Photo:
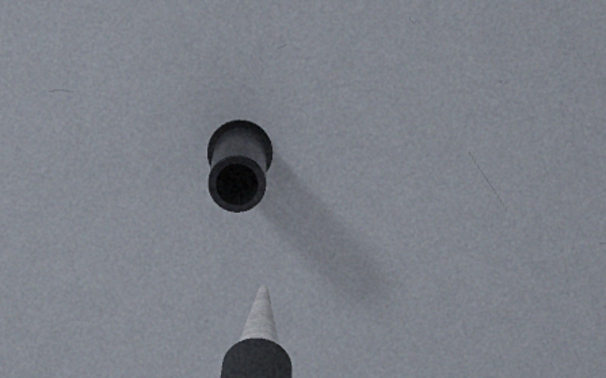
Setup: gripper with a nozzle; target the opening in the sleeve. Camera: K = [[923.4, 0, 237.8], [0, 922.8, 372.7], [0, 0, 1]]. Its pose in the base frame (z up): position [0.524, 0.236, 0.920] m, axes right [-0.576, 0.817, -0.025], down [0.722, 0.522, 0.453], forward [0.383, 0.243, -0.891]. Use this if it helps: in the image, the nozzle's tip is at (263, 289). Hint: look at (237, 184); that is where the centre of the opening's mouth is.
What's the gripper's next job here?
Swing the nozzle's back end 6° closer to the camera, pivoting on its tip. Shift the nozzle 7.6 mm left and 13.7 mm closer to the camera. Then push it straight in.
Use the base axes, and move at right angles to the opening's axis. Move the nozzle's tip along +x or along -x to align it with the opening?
-x
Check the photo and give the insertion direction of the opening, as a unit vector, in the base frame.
[0.00, 0.00, -1.00]
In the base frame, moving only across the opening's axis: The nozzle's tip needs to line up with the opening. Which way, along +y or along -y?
-y
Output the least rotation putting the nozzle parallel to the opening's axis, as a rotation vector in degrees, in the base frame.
[2, -6, 0]
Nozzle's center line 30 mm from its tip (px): (257, 359)
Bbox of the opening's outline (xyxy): [215, 163, 258, 205]
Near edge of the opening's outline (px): (237, 163)
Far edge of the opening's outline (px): (236, 205)
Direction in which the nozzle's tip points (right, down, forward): [0.06, -0.55, 0.84]
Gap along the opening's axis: 37.7 mm
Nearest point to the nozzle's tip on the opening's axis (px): (232, 230)
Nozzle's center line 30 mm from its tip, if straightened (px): (263, 344)
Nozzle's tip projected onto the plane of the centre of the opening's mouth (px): (263, 236)
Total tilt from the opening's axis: 7°
